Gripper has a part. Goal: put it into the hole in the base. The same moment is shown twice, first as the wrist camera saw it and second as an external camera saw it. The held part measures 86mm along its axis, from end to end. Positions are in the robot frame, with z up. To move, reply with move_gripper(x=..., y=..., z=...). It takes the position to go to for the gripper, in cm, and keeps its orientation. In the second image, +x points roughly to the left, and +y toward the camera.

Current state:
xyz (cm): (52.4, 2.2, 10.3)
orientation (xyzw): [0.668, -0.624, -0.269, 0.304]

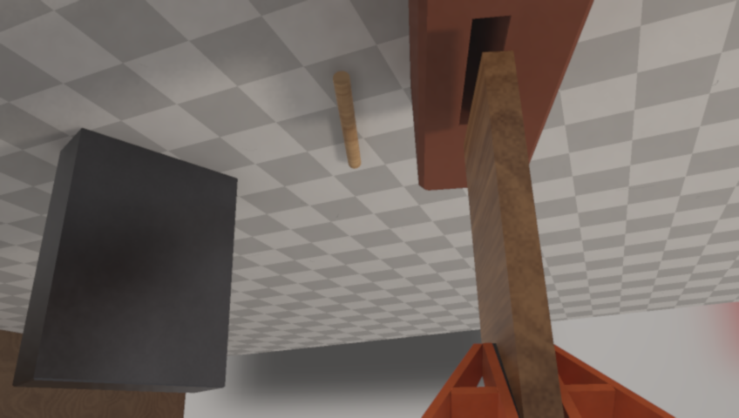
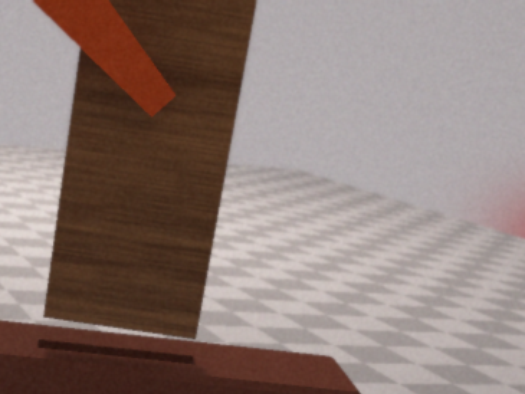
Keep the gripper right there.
move_gripper(x=52.4, y=2.2, z=10.3)
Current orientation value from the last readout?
[0.668, -0.624, -0.269, 0.304]
